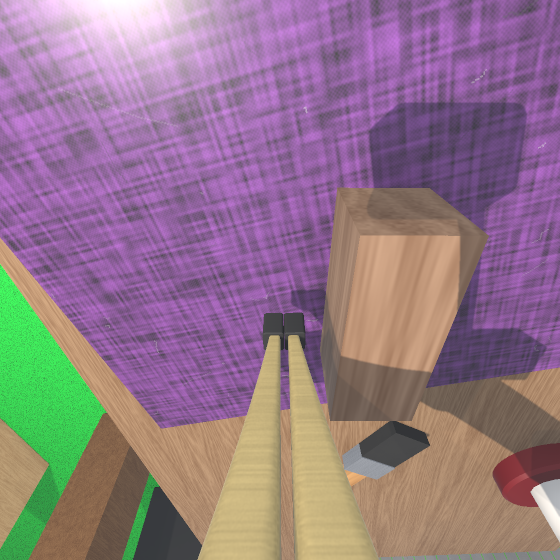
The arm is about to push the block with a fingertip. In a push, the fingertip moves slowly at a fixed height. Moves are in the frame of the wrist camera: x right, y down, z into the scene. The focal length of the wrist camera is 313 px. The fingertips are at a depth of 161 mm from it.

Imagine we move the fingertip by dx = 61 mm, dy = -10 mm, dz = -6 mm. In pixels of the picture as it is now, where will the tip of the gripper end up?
(406, 303)

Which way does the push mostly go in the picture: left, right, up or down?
right

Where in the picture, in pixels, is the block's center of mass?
(376, 311)

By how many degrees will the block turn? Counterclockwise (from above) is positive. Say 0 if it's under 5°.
-22

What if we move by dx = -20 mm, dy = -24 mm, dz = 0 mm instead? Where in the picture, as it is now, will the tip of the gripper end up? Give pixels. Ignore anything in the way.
(245, 274)

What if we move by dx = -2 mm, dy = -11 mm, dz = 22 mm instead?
(280, 297)

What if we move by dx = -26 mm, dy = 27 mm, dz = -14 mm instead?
(227, 382)

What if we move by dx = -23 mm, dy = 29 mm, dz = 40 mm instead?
(246, 357)

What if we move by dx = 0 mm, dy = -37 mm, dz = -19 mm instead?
(284, 245)
